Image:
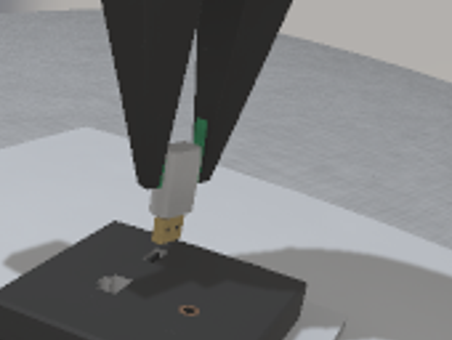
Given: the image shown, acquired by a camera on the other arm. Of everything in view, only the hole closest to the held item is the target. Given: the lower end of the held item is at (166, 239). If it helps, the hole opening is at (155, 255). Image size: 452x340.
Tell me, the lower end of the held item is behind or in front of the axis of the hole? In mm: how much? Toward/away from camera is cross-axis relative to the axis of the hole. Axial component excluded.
Hard to tell from this view: probably between 3.0 mm in front and 7.0 mm behind. I'd look again from closer, or from another side.
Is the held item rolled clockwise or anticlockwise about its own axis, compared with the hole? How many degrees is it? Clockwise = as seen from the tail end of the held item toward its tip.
Can't tell exactly from this view: probably between 28° clockwise and 12° anticlockwise. A closer look or another angle would help.
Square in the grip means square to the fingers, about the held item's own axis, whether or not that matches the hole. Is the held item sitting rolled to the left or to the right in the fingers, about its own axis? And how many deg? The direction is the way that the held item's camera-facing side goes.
Unclear from this view: somewhere between 33° left and 7° right. A closer look or another angle would help.
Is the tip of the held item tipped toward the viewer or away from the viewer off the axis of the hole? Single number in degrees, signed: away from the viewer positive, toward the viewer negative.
2
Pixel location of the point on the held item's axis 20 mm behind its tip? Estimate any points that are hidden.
(173, 192)
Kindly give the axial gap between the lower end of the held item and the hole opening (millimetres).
4.6
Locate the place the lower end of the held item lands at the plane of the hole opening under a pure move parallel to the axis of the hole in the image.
(164, 250)
